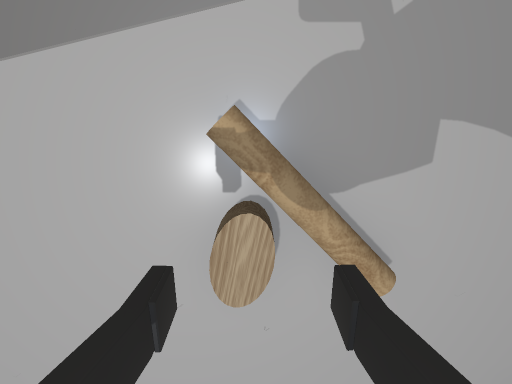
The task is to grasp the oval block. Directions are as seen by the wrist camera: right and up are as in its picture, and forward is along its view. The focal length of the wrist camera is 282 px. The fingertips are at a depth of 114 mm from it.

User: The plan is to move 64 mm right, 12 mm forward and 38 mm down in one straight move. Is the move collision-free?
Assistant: Yes.

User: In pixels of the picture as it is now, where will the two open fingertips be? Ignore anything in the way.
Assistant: [326, 362] and [467, 361]

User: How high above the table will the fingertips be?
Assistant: 101 mm

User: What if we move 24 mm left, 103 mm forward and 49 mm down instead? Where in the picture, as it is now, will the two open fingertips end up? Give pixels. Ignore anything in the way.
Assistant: [182, 306] and [264, 305]

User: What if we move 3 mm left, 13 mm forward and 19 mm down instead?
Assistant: [177, 319] and [317, 318]
